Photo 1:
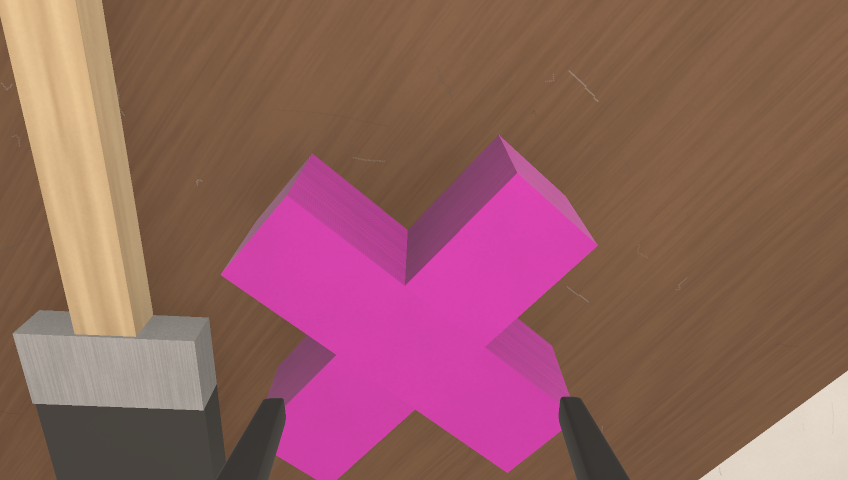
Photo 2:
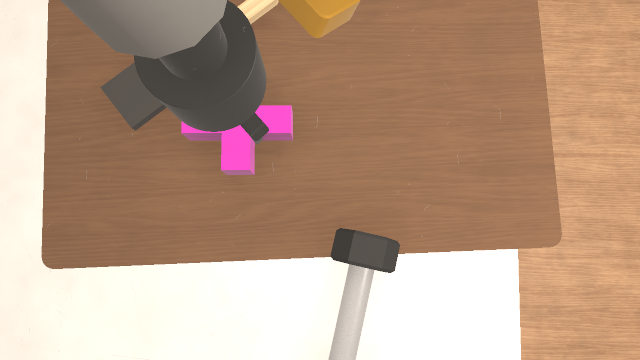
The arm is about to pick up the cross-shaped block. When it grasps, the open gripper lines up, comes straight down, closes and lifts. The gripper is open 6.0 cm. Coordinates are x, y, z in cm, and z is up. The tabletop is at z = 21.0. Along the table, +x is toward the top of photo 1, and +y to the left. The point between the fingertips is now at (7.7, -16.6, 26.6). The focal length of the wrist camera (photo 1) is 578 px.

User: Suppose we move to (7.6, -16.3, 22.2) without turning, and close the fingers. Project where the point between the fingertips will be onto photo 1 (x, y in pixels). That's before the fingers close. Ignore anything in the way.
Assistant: (412, 306)

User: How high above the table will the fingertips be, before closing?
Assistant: 1.2 cm

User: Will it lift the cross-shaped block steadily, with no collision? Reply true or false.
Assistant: true

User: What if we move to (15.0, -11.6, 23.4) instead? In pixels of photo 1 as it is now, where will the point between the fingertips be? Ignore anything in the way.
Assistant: (190, 41)

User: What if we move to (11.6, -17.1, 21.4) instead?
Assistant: (438, 164)
